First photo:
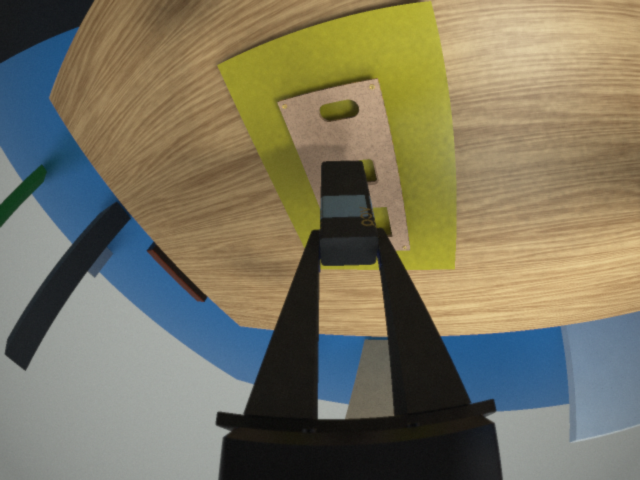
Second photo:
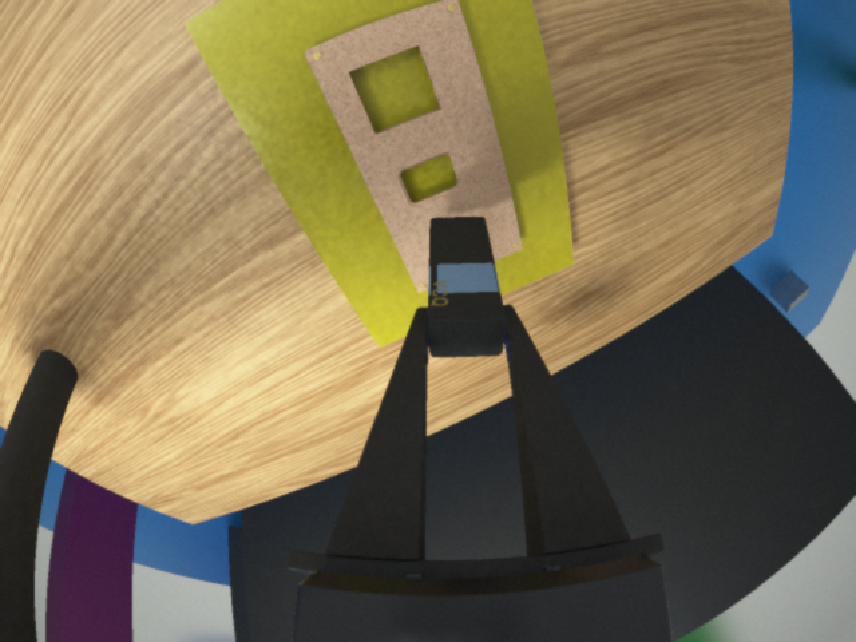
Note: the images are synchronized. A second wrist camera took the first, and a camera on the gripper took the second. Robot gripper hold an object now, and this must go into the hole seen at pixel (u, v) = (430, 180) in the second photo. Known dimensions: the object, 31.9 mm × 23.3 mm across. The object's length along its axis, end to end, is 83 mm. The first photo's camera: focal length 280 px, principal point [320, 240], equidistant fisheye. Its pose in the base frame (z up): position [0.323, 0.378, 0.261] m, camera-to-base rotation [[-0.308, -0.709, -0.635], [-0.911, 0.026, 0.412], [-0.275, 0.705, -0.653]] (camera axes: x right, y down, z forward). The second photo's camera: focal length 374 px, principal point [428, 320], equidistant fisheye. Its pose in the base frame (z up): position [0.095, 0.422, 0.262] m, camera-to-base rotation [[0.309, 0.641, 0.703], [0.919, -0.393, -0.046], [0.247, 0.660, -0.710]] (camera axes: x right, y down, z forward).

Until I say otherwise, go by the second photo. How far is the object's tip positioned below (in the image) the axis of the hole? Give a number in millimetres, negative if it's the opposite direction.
21.0
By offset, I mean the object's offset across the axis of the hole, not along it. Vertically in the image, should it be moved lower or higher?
Higher
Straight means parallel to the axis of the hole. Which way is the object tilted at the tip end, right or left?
Right
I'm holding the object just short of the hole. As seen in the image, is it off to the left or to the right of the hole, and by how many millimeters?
To the right, 7.1 mm
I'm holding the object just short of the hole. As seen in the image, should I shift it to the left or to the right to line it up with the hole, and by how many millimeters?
To the left, 7.1 mm
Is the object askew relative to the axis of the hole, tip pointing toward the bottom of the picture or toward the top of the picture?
up
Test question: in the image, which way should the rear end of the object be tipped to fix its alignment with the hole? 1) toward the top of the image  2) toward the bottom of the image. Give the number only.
1
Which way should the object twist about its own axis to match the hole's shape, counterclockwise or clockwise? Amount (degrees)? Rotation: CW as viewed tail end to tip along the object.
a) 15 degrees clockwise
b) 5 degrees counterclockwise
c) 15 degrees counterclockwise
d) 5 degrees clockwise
c
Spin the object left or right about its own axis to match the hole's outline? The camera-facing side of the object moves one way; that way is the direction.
left
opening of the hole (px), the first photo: [357, 173]
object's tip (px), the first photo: [342, 173]
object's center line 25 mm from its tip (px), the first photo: [344, 191]
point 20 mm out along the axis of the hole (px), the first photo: [353, 185]
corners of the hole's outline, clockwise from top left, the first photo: [336, 164], [371, 159], [377, 182], [343, 185]
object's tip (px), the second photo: [457, 234]
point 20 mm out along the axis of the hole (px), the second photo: [439, 191]
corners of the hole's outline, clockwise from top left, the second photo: [399, 173], [449, 153], [460, 186], [412, 206]
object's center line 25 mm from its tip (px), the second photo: [460, 258]
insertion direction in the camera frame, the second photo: [-0.25, -0.66, 0.71]
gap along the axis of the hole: 35.8 mm
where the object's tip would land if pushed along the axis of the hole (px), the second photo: [441, 208]
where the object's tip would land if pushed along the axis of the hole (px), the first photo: [351, 152]
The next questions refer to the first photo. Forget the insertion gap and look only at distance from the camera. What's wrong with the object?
Too close to the camera.
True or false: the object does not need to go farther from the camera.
False
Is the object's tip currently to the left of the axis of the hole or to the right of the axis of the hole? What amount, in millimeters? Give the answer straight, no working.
11.6 mm left
